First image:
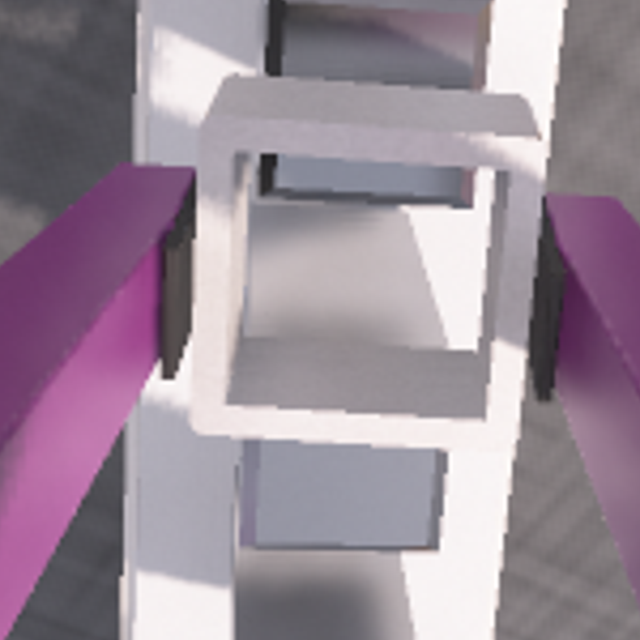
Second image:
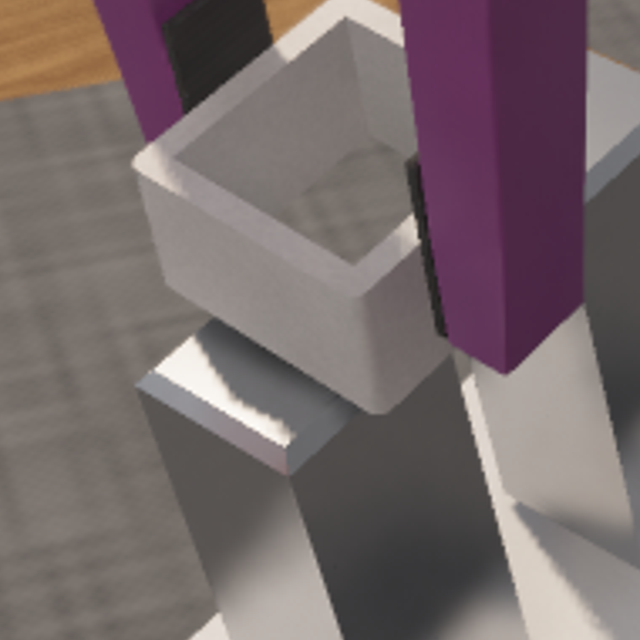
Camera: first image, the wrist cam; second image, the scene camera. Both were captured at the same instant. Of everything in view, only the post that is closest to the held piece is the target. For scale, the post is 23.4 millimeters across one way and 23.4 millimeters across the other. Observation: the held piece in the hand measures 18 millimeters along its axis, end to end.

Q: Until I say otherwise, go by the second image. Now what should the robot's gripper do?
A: Swing the held piece's back end 2.9° to the left and 4.4° away from the viewer, pivoting on its leading end. Shift the held piece 11 mm to the left and 8 mm toward the viewer. Then slide it straight on.
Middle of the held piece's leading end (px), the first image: (368, 231)
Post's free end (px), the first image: (375, 102)
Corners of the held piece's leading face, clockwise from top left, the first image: (221, 71), (533, 95), (504, 380), (210, 361)
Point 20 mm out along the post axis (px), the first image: (391, 153)
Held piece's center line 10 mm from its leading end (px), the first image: (366, 262)
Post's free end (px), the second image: (286, 346)
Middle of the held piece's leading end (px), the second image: (374, 255)
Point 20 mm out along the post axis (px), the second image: (242, 208)
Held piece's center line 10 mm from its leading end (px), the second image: (361, 190)
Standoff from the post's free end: 2 mm
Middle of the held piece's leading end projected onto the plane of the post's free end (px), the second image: (377, 265)
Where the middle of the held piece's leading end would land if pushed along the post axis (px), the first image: (367, 226)
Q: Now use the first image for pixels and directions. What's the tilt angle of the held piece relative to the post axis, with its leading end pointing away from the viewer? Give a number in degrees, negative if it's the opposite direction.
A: 1.7
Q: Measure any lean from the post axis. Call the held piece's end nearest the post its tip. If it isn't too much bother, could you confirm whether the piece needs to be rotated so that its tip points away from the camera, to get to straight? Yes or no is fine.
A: No
